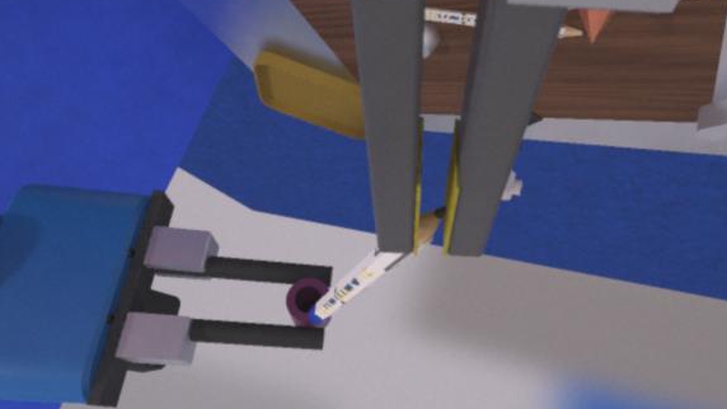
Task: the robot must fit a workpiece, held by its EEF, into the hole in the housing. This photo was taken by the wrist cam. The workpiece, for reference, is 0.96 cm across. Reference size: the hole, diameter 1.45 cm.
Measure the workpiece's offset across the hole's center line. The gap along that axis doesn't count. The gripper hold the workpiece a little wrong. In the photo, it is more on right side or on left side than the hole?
Right side
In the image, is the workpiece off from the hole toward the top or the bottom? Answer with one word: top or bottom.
bottom
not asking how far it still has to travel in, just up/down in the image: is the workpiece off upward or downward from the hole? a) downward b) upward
a
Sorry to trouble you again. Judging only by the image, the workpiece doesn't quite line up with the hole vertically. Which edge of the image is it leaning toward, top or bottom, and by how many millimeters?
Bottom, 10.2 mm
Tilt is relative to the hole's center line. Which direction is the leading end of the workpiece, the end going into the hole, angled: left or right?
left
